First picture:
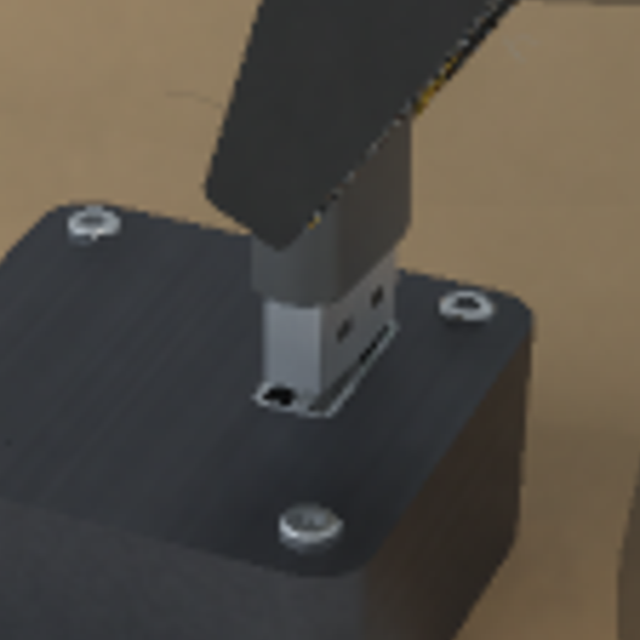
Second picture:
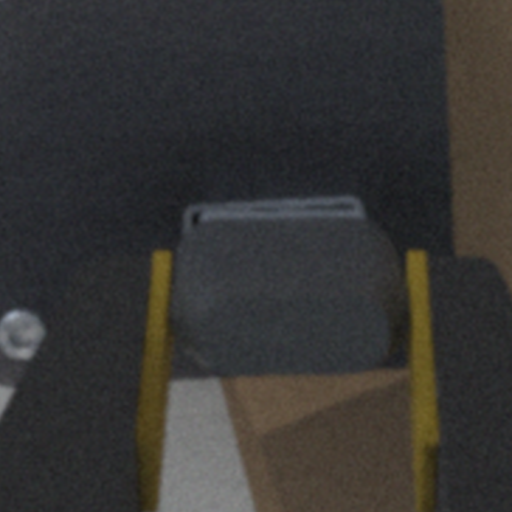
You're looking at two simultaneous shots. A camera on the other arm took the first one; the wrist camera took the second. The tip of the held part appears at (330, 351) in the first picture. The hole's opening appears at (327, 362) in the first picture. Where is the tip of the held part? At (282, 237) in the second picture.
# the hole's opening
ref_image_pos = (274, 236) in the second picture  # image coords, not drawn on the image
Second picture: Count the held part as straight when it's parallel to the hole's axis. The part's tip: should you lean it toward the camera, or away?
toward
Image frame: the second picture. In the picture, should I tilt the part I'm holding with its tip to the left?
No
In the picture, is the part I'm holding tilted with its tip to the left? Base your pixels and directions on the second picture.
Yes
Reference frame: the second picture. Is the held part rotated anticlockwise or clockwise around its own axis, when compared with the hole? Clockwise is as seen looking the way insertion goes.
clockwise
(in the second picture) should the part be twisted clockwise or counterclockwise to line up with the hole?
counterclockwise
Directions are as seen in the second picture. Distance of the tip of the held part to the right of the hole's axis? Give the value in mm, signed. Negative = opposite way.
0.8
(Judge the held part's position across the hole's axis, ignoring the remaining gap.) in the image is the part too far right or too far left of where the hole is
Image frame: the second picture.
too far right
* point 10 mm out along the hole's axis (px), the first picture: (332, 257)
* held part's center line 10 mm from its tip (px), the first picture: (332, 243)
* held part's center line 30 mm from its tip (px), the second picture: (293, 330)
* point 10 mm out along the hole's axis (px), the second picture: (272, 269)
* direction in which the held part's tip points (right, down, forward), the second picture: [-0.04, -0.04, 1.00]
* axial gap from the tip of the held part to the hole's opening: 0.6 mm
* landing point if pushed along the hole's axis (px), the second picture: (282, 235)
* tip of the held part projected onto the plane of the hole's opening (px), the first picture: (330, 357)
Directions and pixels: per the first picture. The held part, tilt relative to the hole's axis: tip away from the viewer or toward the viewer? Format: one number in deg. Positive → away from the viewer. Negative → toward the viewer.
-3.3
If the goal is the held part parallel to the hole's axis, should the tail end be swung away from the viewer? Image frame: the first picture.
no
